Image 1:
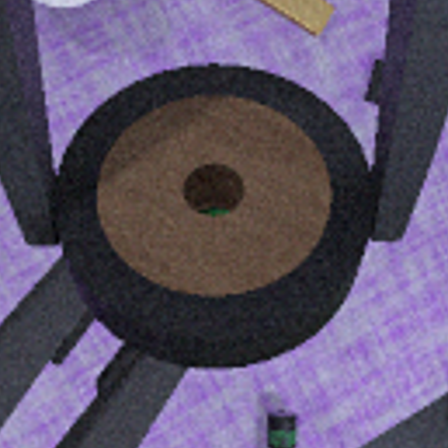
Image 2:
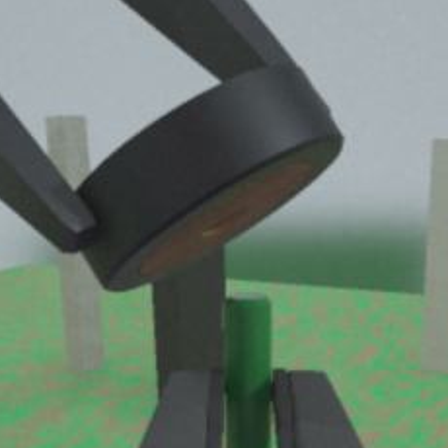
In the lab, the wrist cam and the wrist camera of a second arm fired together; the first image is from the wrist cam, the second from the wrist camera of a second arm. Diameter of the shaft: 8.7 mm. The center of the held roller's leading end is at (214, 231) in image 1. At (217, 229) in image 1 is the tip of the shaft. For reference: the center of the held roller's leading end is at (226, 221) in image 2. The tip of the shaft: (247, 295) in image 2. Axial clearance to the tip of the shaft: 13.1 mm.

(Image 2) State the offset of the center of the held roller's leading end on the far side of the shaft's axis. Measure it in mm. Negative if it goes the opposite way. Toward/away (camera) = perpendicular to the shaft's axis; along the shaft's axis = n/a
-2.6
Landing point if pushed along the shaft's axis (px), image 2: (227, 298)
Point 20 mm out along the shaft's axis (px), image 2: (247, 177)
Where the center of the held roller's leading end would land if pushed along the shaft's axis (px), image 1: (192, 228)
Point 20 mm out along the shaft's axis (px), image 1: (255, 234)
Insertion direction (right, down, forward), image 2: [0.01, 0.96, 0.30]
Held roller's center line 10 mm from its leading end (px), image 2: (194, 170)

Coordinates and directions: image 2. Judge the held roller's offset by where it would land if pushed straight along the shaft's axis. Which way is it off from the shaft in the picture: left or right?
Left

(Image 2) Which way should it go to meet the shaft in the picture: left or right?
Right
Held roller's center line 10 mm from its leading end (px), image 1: (213, 199)

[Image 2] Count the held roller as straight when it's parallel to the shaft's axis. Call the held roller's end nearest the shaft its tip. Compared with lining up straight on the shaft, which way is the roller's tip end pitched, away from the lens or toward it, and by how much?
Toward the lens, 16.8°

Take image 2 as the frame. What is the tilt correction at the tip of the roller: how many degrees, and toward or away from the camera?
16.8° away from the camera

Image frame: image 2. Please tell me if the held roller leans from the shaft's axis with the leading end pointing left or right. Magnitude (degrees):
30.6 deg right

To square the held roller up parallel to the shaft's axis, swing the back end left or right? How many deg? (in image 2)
30.6 deg right
